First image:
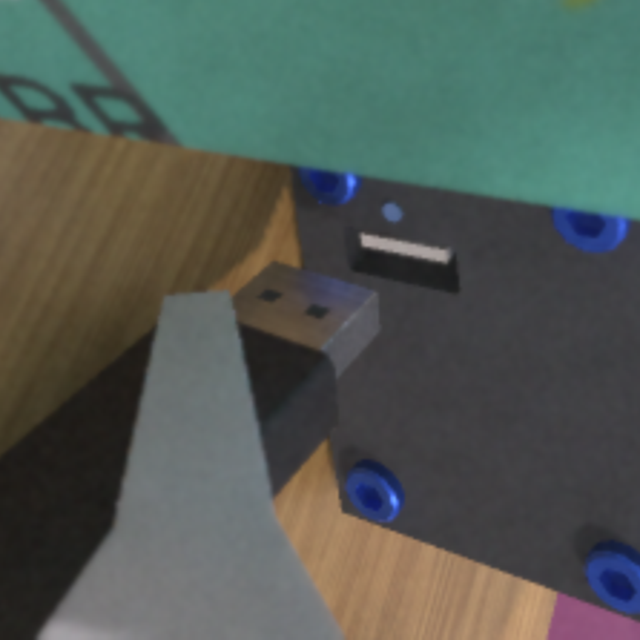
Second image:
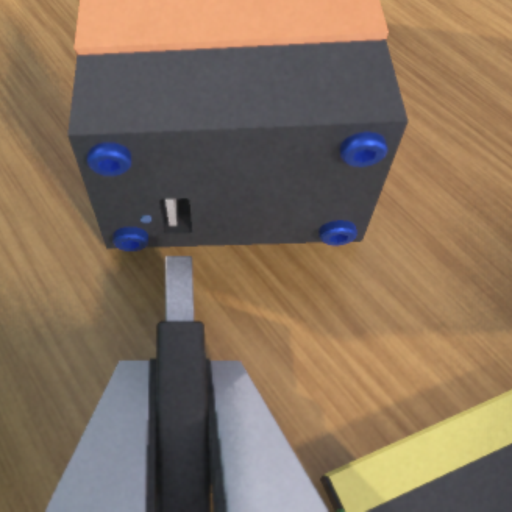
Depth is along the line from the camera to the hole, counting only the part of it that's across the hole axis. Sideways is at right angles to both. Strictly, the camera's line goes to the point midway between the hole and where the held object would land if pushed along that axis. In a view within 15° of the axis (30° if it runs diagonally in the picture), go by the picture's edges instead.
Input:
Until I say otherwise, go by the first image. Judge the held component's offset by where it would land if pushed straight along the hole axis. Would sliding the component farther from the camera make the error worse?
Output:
Yes

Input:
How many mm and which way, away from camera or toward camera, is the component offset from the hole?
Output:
2.6 mm away from the camera.

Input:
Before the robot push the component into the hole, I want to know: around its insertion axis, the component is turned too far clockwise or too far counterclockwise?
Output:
Too far clockwise

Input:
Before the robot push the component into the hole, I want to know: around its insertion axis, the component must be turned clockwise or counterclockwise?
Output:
Counterclockwise

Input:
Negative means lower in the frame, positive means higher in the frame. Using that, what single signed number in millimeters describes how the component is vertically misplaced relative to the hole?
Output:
+2.6 mm

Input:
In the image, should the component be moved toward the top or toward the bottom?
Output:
Bottom

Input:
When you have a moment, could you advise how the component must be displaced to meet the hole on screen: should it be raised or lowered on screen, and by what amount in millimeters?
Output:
Lowered, 2.6 mm
